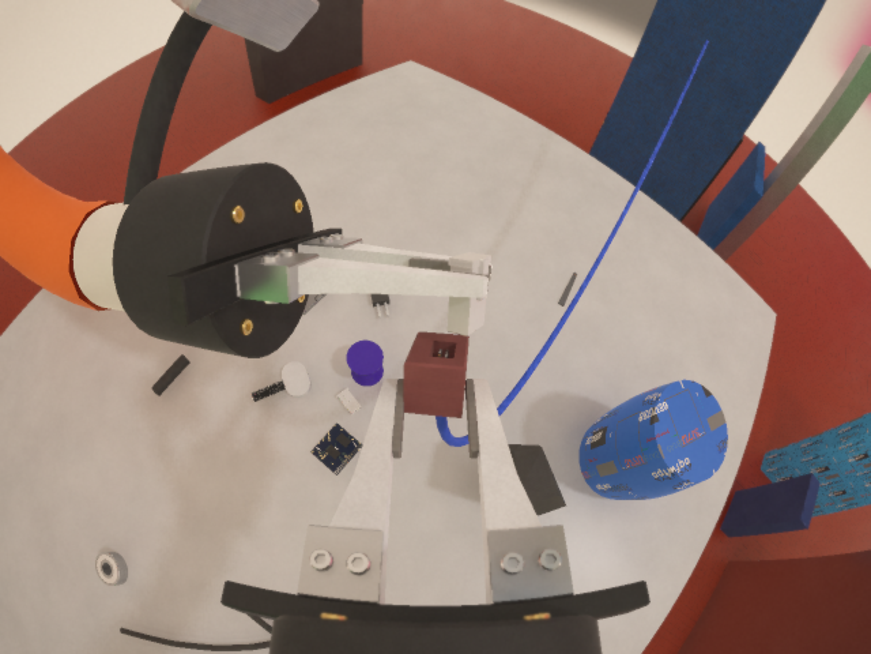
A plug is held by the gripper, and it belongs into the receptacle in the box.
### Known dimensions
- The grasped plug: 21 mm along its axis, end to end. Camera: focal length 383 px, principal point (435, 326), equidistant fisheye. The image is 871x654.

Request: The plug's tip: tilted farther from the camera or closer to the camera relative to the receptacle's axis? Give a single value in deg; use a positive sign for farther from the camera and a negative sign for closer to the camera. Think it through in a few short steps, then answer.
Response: If it were straight, the plug would be seen about 69° from end-on
It's seen about 69° from end-on
Its back end leans 69 - 69 = 0°
So: 0
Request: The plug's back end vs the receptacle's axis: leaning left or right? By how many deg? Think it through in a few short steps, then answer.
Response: Tip at (465, 328)
20 mm back along its center line: (470, 260)
If it were straight, that would be at (470, 260)
The difference has a component of 0.0 px right
At about 3.62 px/mm, that's 0.0 / 3.62 = 0.0 mm
Its back end leans asin(0.0 / 20) = 0° that way
So: 0°
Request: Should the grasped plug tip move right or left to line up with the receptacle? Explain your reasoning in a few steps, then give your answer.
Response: Tip at (465, 328), receptacle at (443, 349)
Gap along the axis ≈ 5.7 mm
Pushed straight in, it lands at (464, 346)
Its miss has a component of 21.1 px right
Scale that way ≈ 3.41 px/mm
Offset = 21.1 / 3.41 = 6.2 mm
So: Left
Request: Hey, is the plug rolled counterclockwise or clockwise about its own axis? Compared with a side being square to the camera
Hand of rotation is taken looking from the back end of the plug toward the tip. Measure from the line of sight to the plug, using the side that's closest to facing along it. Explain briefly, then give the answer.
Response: Across its tip, its midline runs from (456, 326) to (476, 331)
Square to the camera, that would run from (454, 327) to (477, 329)
So it's rolled about 25° clockwise
So: Clockwise
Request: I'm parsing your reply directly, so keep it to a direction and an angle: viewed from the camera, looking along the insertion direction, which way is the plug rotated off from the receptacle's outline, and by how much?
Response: clockwise 24°
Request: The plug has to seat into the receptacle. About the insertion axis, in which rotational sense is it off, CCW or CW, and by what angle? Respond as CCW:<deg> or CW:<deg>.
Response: CW:24
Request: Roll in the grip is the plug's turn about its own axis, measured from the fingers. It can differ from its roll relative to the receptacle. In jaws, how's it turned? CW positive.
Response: +20°
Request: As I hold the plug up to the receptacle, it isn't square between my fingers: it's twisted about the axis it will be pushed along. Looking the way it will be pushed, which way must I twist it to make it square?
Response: Counterclockwise
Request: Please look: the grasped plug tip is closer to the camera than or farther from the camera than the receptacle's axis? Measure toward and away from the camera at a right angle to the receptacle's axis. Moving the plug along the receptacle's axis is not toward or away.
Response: Farther
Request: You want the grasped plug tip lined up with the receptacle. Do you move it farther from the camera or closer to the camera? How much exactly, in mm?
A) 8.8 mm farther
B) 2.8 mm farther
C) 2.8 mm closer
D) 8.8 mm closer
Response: C
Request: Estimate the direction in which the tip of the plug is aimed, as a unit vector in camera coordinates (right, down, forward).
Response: [-0.04, 0.93, 0.35]
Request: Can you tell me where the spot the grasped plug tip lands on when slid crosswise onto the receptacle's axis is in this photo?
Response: (444, 330)
